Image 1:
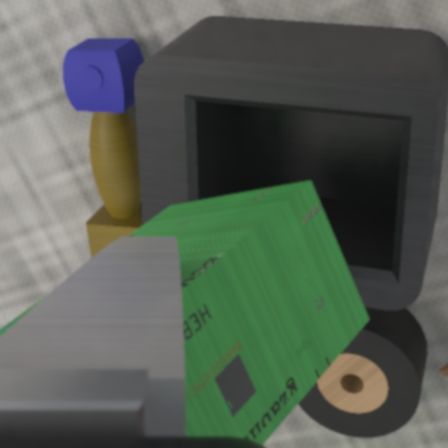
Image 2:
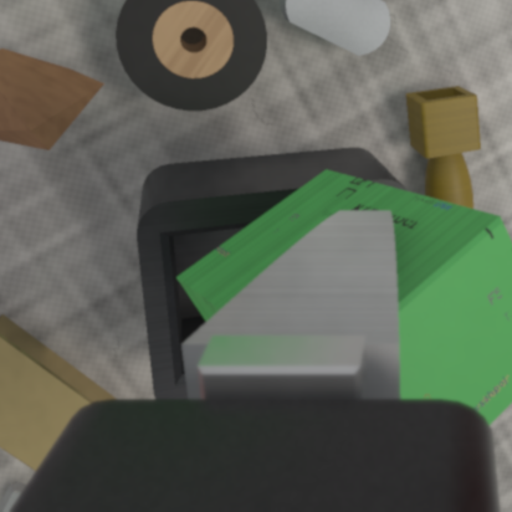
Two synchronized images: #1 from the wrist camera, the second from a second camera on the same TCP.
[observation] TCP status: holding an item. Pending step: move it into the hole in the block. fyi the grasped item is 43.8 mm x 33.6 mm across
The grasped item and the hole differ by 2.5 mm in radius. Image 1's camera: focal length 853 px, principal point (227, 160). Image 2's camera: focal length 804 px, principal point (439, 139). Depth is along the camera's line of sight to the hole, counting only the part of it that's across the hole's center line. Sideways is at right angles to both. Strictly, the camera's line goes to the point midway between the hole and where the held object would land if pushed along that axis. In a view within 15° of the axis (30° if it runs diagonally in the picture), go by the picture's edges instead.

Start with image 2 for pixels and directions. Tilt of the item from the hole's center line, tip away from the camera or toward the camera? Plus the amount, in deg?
Away, 1 degree

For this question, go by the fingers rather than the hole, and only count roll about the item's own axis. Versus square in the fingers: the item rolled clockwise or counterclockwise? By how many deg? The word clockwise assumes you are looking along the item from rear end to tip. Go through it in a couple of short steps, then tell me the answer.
Across its tip, its midline runs from (215, 329) to (351, 224)
Square in the fingers, that would run from (203, 299) to (359, 251)
So it's rolled about 22° counterclockwise
So: Counterclockwise, 22 degrees

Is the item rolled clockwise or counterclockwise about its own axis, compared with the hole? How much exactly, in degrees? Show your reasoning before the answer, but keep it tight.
Across its tip, its midline runs from (215, 329) to (351, 224)
Matched to the hole, that would run from (203, 294) to (360, 255)
So it's rolled about 25° counterclockwise
So: Counterclockwise, 25 degrees

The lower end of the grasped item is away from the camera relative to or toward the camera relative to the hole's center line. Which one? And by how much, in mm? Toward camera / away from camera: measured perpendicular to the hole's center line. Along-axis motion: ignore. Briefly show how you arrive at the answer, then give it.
Image 2: tip at (286, 274), hole at (272, 296)
Image 1: tip at (265, 257), hole at (292, 190)
Let g be the gap along the axis, d the offset away from image 2's camera, and s the offset to the right in image 2
s ≈ 5.0 mm
In image 2 it looks -4.3 mm out along the axis: 0.41 g + 0.91 d - 0.02 s = -4.3
In image 1 it looks 16.4 mm out along the axis: 0.48 g - 0.69 d + 0.53 s = 16.4
Solving: g = 13.4 mm, d = -10.6 mm
So: Toward, 10.6 mm

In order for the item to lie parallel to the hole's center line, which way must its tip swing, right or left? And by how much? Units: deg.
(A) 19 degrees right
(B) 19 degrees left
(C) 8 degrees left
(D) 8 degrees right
A

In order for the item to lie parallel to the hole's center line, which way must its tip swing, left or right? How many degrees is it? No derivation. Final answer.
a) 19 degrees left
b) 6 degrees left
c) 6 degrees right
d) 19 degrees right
d

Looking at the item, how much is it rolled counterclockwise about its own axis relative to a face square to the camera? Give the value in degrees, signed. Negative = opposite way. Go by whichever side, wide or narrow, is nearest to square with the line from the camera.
-26

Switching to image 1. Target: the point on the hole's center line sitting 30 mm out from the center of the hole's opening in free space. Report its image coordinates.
(257, 251)

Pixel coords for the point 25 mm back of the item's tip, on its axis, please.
(200, 316)

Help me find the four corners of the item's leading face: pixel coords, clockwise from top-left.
(175, 206), (311, 182), (366, 314), (228, 319)

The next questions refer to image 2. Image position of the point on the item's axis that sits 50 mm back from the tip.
(394, 332)

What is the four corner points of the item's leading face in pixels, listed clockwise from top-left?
(180, 276), (323, 173), (377, 271), (248, 377)

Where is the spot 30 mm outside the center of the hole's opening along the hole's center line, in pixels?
(286, 348)

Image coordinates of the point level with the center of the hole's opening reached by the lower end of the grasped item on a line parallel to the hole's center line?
(280, 255)

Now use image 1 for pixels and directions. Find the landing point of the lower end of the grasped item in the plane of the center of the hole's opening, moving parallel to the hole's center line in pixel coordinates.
(280, 230)

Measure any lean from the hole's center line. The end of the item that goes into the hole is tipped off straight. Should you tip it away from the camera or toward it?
away

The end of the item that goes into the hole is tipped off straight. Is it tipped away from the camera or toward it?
toward
